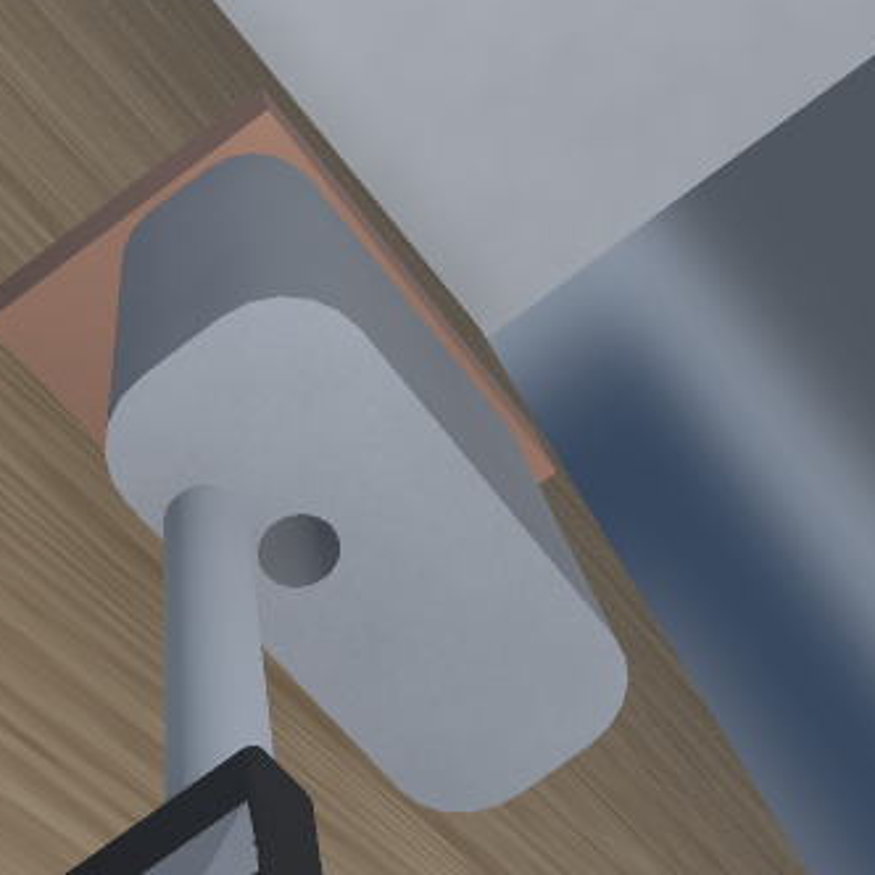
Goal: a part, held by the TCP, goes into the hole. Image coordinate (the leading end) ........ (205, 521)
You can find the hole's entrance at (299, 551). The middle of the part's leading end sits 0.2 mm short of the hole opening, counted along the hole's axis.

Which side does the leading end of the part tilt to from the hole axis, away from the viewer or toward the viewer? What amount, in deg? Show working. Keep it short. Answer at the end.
If it were straight, the part would be seen about 31° from end-on
It's seen about 31° from end-on
Its rear end leans 31 - 31 = 0°
So: 0 deg
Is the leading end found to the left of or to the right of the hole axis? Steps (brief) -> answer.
Leading end at (205, 521), hole at (299, 551)
Gap along the axis ≈ 0.2 mm
Pushed straight in, it lands at (205, 520)
Its miss has a component of 90.3 px to the left
Scale that way ≈ 8.74 px/mm
Offset = 90.3 / 8.74 = 10.3 mm
So: left
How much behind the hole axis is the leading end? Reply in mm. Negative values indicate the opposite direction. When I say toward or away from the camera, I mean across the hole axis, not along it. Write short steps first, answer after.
Leading end at (205, 521), hole at (299, 551)
Gap along the axis ≈ 0.2 mm
Pushed straight in, it lands at (205, 520)
Its miss has a component of 43.2 px toward the viewer
Scale that way ≈ 7.61 px/mm
Offset = 43.2 / 7.61 = 5.7 mm
So: -5.7
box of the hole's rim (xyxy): [257, 514, 340, 587]
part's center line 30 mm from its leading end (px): (215, 693)
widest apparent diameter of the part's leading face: 83 px
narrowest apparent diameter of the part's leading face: 72 px
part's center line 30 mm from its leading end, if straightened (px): (213, 692)
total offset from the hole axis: 11.8 mm
